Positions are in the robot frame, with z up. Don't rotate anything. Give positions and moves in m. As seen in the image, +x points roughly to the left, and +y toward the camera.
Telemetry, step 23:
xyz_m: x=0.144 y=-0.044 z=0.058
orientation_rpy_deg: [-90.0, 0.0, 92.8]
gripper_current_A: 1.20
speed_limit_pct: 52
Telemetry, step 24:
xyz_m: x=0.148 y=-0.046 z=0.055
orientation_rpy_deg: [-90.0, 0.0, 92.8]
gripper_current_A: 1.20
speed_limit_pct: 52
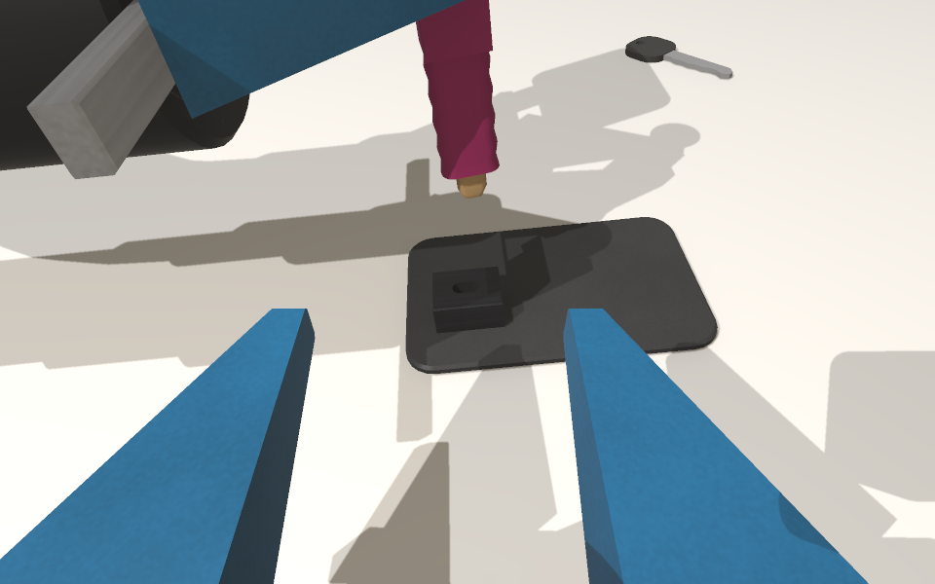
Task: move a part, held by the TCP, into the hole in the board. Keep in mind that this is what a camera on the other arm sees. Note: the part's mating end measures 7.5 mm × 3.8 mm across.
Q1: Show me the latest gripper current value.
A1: 1.20 A
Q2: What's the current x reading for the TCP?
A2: 0.148
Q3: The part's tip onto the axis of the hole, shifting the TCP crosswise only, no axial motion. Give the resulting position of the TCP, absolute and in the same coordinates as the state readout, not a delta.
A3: x=0.152 y=-0.038 z=0.055
